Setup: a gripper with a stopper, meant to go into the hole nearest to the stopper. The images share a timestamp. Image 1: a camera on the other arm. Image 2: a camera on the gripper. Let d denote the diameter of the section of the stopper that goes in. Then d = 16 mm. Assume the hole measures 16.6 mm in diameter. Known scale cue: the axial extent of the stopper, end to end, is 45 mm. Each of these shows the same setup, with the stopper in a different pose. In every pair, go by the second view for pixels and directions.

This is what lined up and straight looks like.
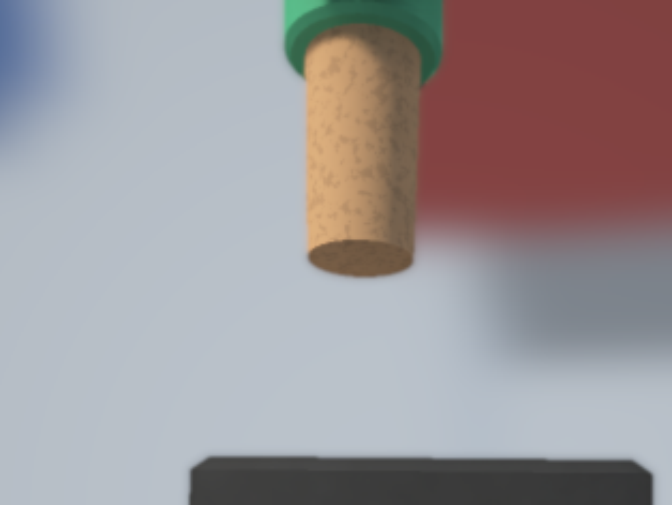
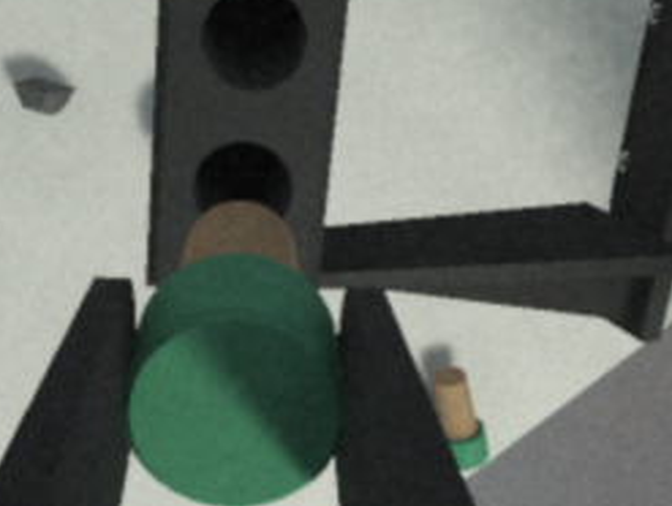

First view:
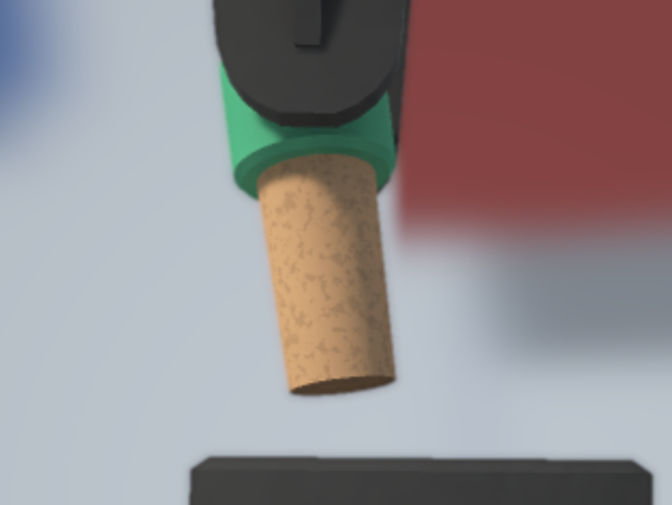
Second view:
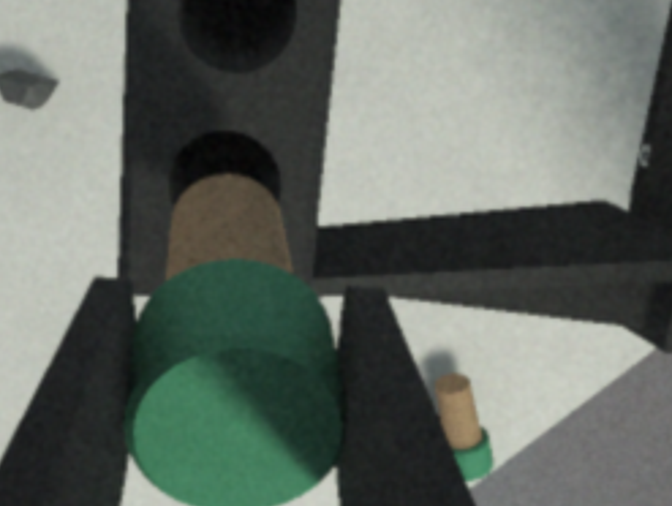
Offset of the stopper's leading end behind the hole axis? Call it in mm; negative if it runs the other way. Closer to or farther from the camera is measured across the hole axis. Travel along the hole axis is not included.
2

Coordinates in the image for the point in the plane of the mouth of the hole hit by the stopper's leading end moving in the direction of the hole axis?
(228, 199)

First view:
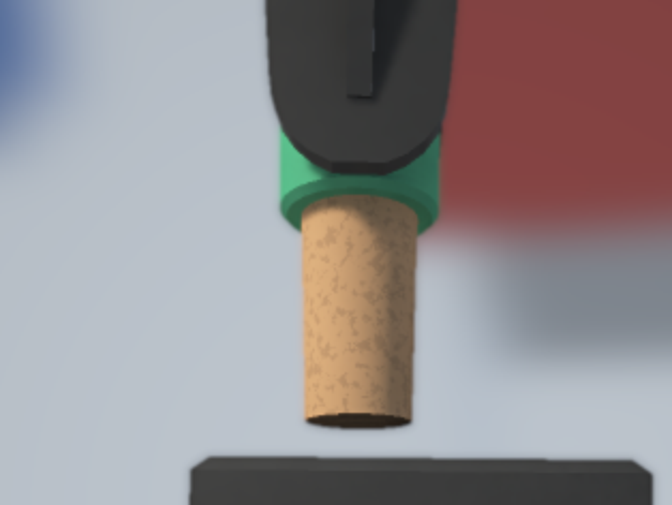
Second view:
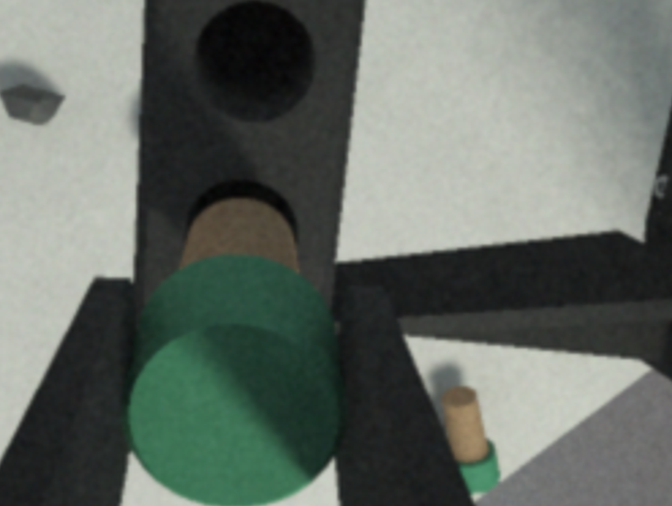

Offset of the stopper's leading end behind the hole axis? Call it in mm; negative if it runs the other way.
0

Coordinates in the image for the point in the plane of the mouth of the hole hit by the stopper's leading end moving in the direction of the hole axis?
(241, 234)

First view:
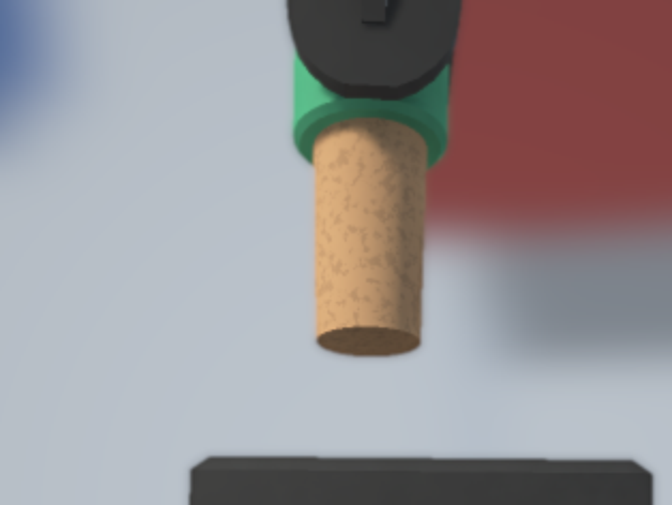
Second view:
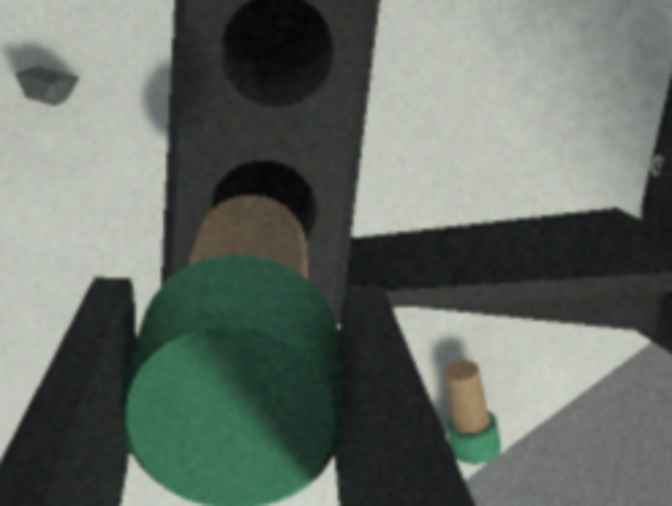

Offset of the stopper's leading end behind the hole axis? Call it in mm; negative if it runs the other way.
-1

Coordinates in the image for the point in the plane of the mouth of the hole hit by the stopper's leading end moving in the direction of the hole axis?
(251, 203)
